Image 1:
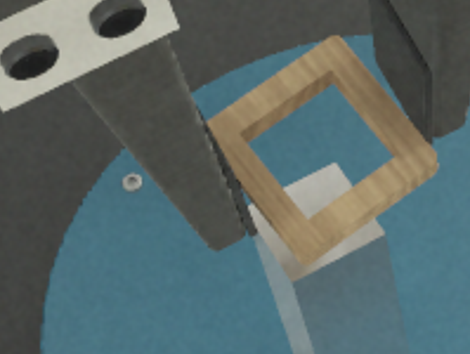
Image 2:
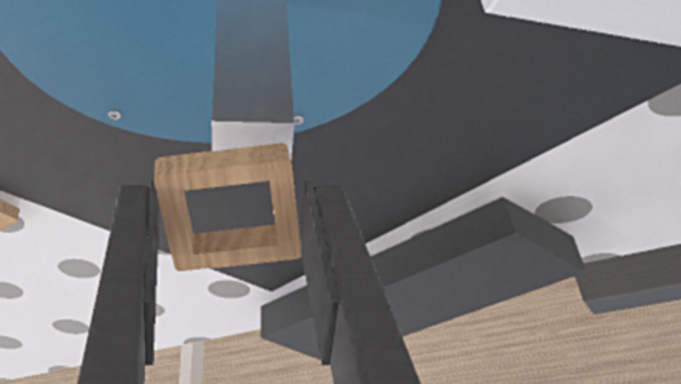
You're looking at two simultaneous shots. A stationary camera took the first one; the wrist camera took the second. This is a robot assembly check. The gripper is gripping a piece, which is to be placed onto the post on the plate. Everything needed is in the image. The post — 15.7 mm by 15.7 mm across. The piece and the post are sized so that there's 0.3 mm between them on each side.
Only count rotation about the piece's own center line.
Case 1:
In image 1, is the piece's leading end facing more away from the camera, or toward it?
Away
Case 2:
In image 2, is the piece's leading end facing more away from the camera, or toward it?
Away
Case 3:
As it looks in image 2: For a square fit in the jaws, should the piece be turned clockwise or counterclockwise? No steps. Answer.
Clockwise
